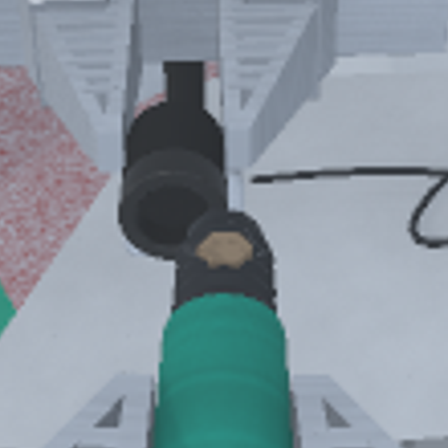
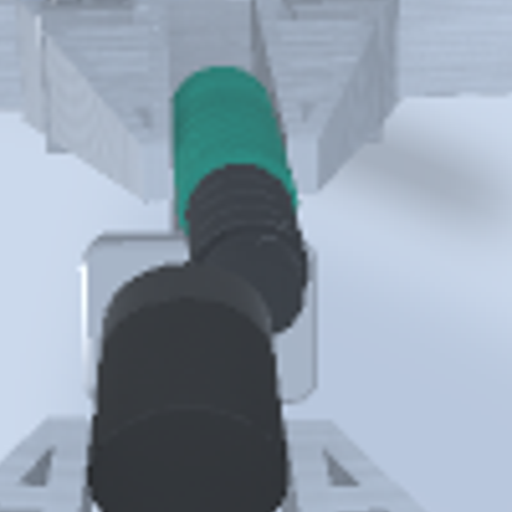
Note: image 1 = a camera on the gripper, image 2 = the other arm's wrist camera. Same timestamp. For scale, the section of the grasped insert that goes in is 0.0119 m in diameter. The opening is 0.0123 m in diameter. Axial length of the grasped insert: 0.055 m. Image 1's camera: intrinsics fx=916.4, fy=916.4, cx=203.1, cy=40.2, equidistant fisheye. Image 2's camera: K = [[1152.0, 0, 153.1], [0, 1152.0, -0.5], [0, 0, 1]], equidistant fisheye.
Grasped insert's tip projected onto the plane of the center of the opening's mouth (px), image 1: (223, 203)
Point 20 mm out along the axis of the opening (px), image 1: (171, 298)
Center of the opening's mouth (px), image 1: (173, 218)
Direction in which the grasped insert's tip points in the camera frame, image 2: [0.02, 0.31, -0.95]

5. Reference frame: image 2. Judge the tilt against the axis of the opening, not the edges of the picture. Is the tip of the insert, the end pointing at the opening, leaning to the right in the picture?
Yes

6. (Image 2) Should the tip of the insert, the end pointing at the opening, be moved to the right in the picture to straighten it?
No
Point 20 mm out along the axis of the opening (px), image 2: (185, 235)
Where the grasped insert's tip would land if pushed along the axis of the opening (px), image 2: (260, 351)
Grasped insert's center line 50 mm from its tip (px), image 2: (222, 124)
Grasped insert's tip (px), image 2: (255, 301)
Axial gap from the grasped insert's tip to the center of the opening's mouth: 9.7 mm
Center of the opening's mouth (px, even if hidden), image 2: (186, 331)
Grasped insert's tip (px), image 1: (225, 239)

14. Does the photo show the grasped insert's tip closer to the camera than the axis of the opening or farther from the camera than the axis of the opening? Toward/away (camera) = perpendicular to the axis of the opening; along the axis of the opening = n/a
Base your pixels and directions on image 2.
Farther

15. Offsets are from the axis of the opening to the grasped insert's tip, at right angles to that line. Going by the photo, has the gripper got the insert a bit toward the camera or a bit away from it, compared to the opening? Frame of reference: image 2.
A bit away from the camera, 3.4 mm.
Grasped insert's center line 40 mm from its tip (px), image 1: (222, 435)
